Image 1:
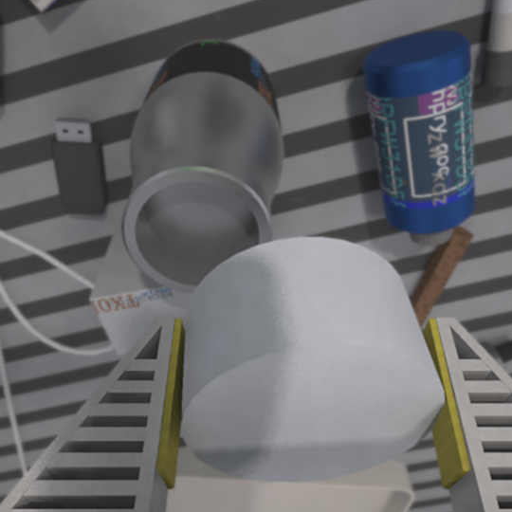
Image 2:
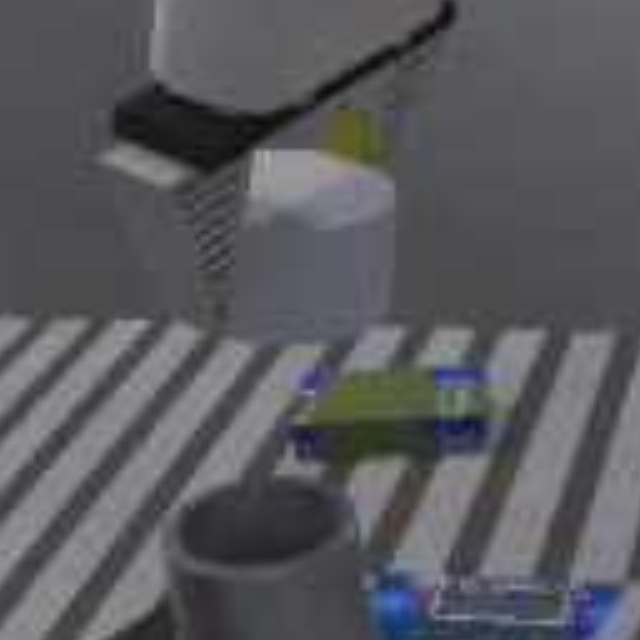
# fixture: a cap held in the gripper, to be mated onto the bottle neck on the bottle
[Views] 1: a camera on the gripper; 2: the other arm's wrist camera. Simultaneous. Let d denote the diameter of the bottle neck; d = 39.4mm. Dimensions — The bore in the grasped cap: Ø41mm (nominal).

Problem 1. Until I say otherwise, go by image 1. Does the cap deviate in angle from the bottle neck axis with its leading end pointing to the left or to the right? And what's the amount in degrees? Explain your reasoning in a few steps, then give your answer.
Leading end at [296, 319]
20 mm back along its center line: [310, 408]
If it were straight, that would be at [306, 399]
The difference has a component of 5.6 px to the right
At about 5.85 px/mm, that's 5.6 / 5.85 = 1.0 mm
Its tail end leans asin(1.0 / 20) = 3° that way, so its leading end points to the left
=> left, 3°
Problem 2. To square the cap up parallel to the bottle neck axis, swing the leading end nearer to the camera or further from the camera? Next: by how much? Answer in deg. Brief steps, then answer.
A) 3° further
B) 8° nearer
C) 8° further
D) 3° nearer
If it were straight, the cap would be seen about 42° from end-on
It's seen about 50° from end-on
Its tail end leans 50 - 42 = 8° further from the camera, so its leading end points nearer to the camera
=> C
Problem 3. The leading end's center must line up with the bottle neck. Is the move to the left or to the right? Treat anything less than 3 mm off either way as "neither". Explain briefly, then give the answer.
Leading end at [296, 319], bottle neck at [197, 237]
Gap along the axis ≈ 37.7 mm
Pushed straight on, it lands at [283, 222]
Its miss has a component of 86.2 px to the right
Scale that way ≈ 3.85 px/mm
Offset = 86.2 / 3.85 = 22.4 mm
=> left
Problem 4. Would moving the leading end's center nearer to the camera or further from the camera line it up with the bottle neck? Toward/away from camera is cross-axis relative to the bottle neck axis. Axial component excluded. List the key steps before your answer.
Image 1: leading end at [296, 319], bottle neck at [197, 237]
Image 2: leading end at [279, 297], bottle neck at [258, 522]
Let g be the gap along the axis, d the offset away from image 1's camera, and s the offset to the right in image 1
s ≈ 22.4 mm
In image 1 it looks 13.6 mm out along the axis: 0.54 g + 0.83 d - 0.13 s = 13.6
In image 2 it looks 42.8 mm out along the axis: 0.87 g - 0.31 d + 0.38 s = 42.8
Solving: g = 37.7 mm, d = -4.7 mm
=> further
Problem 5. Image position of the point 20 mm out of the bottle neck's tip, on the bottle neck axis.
[191, 284]
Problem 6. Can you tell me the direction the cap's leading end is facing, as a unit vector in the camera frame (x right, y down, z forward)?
[-0.08, -0.70, 0.71]
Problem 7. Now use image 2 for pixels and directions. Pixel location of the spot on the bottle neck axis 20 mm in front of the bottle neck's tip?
[244, 431]
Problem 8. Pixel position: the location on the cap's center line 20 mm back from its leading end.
[282, 203]
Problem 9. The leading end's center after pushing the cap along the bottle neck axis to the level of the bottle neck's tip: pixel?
[301, 466]
